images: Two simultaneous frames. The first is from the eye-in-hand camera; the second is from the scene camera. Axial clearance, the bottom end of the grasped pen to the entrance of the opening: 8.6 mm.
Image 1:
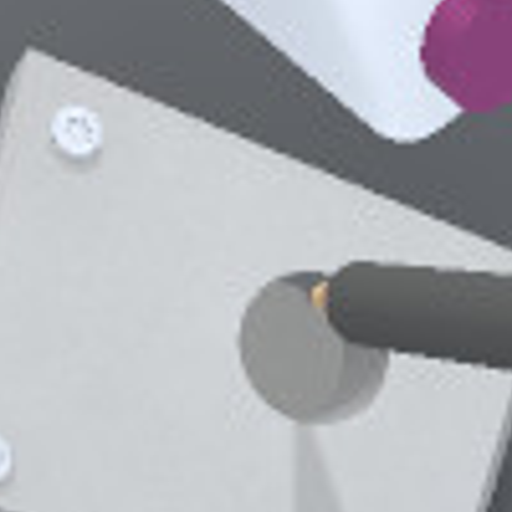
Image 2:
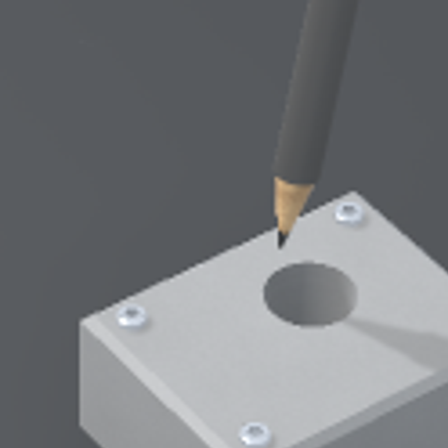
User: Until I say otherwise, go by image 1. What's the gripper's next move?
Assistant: Tilt the grasped pen's tail end 8 degrees left and 4 degrees up in the image, pivoting on its leading end. Shift the grasped pen 4.5 mm down in the image. Then guide it straight in.
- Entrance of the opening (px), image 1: (314, 348)
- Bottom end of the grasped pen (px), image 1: (308, 296)
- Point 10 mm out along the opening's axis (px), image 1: (335, 347)
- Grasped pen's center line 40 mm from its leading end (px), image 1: (482, 319)
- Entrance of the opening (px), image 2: (310, 294)
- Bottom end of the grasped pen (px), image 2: (280, 247)
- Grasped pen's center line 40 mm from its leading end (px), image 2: (328, 27)
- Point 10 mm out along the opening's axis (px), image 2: (313, 244)
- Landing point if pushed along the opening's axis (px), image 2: (278, 289)
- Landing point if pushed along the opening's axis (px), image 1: (291, 299)
